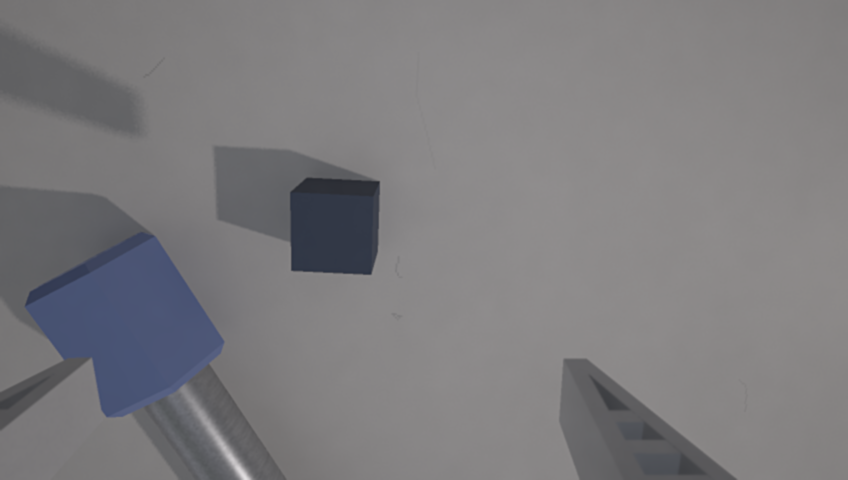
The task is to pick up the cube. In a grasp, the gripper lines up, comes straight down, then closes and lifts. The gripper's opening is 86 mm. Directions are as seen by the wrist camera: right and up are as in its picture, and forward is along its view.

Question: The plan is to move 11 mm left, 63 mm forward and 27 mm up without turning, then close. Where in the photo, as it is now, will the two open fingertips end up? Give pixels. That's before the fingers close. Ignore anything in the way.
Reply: [180, 244] and [474, 244]

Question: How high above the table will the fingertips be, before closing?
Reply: 30 mm

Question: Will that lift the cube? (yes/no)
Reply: no

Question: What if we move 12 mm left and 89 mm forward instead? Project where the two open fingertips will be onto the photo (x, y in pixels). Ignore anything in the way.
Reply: [208, 322] and [464, 322]

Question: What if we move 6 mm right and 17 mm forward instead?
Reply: [171, 369] and [572, 369]
